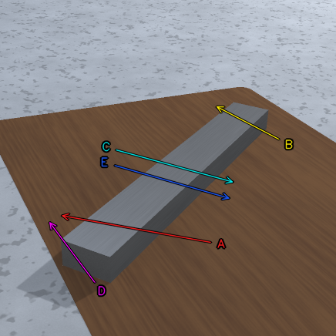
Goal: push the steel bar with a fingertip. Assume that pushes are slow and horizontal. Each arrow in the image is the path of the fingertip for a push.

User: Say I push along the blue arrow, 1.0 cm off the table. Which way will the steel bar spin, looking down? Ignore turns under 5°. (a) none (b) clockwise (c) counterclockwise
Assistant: c
